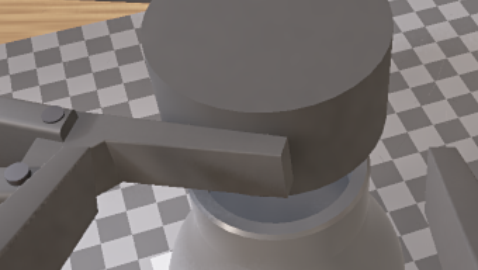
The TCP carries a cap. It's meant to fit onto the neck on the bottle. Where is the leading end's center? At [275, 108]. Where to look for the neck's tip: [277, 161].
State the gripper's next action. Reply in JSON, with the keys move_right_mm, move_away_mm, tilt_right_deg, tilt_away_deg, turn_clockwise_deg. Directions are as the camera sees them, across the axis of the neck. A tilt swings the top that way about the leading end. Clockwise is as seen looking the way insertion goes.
{"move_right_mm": -0.5, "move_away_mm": 0.3, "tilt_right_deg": 0, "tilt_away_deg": 1, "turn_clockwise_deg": 0}
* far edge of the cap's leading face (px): [268, 35]
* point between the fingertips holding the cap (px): [320, 69]
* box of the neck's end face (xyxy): [188, 98, 366, 234]
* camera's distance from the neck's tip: 19.4 cm
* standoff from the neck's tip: 19.6 mm
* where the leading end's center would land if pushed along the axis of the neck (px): [279, 162]
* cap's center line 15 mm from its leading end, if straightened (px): [271, 61]
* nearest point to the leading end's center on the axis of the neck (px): [273, 108]
